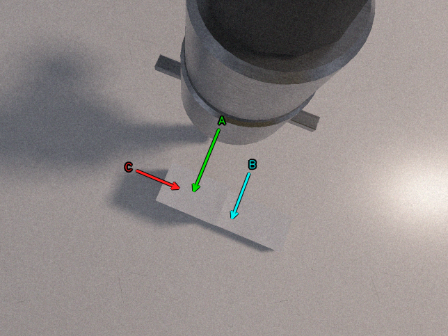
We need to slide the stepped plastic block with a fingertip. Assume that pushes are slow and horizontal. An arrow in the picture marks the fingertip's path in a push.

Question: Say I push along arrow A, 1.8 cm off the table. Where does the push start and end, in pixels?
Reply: From (218, 129) to (194, 190)

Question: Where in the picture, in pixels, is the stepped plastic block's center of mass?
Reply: (209, 202)

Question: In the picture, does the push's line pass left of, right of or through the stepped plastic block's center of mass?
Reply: Left of it

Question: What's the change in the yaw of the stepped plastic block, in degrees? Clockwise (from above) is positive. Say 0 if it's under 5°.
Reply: -15
